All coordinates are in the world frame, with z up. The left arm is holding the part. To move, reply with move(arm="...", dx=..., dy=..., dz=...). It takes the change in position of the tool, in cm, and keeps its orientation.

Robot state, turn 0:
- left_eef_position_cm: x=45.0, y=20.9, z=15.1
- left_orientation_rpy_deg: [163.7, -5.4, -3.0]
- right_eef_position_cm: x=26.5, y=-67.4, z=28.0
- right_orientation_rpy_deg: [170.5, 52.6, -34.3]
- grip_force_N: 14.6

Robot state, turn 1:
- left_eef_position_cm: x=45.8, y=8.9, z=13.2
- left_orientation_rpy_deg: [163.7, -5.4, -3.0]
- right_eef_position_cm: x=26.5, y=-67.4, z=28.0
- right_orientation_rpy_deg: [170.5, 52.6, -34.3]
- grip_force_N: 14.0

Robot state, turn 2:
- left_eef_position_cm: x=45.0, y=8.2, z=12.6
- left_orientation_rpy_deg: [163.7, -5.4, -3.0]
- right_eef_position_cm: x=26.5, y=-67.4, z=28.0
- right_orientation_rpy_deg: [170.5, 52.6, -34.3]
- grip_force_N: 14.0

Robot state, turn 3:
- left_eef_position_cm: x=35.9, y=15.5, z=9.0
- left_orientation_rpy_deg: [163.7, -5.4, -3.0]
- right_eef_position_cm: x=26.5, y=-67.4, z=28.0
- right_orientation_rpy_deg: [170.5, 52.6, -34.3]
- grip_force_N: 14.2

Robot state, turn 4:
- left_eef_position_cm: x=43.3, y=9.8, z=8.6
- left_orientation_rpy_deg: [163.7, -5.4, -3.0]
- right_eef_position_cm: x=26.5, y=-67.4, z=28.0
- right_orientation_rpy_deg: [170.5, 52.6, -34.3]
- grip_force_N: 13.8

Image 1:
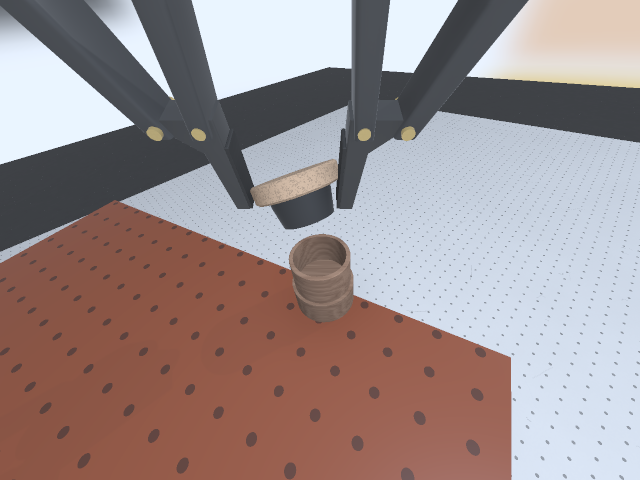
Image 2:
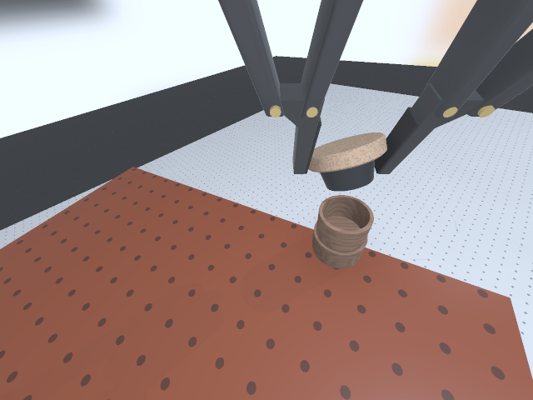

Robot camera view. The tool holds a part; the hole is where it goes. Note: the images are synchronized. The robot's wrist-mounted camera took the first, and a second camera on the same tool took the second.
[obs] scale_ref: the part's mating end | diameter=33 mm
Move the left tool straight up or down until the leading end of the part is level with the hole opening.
move(arm="left", dx=0.0, dy=0.0, dz=-2.9)
